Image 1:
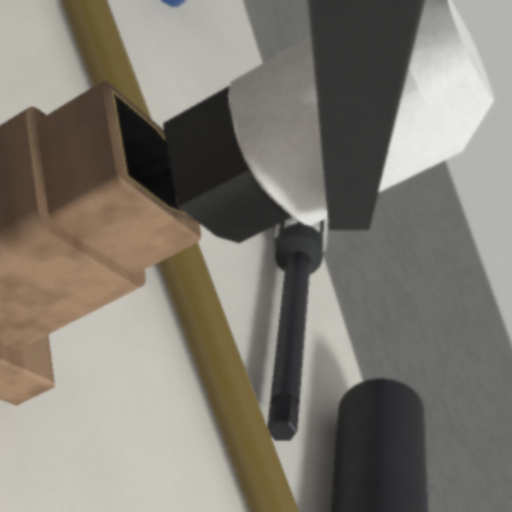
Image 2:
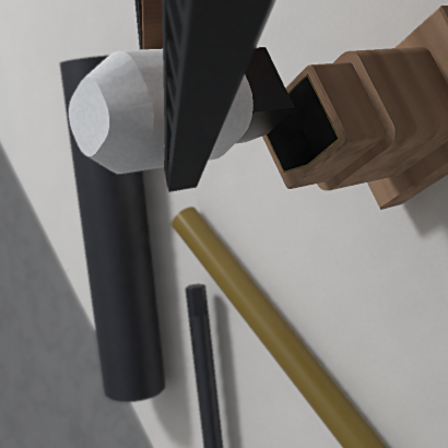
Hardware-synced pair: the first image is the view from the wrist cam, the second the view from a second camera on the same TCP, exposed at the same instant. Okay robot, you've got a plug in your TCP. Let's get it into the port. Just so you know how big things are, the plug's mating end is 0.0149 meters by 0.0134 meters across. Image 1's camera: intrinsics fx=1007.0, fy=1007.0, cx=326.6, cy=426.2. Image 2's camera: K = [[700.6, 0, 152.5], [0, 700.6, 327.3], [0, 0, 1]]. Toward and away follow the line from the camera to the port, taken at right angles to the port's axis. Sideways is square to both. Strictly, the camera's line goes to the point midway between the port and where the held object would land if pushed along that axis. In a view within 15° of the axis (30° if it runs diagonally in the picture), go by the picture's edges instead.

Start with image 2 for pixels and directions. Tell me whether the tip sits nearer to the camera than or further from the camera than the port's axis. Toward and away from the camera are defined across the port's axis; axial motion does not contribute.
further
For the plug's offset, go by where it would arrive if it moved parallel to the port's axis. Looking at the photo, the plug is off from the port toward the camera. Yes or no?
No
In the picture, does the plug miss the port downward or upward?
It misses upward in the picture.
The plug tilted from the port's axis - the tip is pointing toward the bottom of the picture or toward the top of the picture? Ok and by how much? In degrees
0°
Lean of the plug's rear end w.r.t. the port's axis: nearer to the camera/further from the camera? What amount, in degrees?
0°
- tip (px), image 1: (201, 191)
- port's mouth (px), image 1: (155, 161)
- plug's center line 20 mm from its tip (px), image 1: (332, 123)
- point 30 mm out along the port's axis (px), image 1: (345, 55)
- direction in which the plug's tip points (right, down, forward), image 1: [-0.87, 0.35, 0.35]
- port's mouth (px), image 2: (297, 129)
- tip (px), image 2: (258, 100)
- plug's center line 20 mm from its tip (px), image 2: (178, 108)
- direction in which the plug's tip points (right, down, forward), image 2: [0.81, -0.25, 0.53]
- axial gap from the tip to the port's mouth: 6 mm
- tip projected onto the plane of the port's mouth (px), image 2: (278, 98)
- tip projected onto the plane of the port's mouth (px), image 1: (167, 210)
